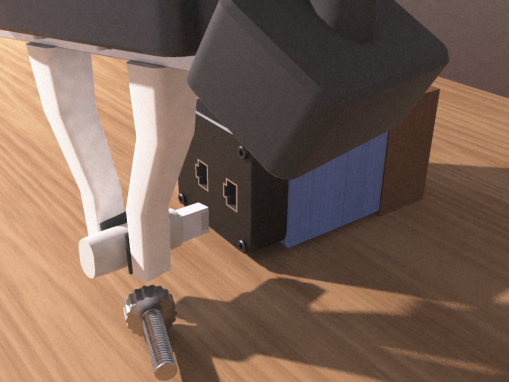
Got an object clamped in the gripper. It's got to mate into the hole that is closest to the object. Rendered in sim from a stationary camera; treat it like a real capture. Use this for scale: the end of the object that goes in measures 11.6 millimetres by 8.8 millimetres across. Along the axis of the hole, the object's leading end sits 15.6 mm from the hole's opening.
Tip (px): [204, 217]
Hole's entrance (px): [231, 195]
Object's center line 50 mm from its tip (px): [99, 254]
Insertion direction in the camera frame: [0.81, -0.27, 0.52]
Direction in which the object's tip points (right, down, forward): [0.73, -0.25, 0.64]
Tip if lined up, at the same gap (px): [201, 205]

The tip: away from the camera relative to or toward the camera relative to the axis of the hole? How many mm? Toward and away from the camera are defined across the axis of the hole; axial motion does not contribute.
Away, 1.1 mm

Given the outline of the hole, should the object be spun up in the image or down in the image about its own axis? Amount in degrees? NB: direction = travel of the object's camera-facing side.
Down, 5°

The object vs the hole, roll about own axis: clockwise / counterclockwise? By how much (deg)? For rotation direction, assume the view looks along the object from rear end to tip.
Counterclockwise, 5°

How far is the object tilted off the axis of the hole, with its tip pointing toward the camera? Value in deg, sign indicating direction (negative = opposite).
-8

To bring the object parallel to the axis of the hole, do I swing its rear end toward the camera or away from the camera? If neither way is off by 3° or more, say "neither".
Away
